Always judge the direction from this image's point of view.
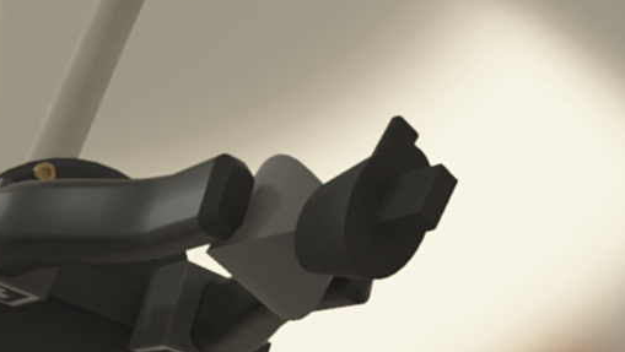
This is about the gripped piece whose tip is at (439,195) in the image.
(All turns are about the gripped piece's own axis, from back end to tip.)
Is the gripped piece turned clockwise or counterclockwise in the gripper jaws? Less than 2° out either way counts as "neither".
clockwise
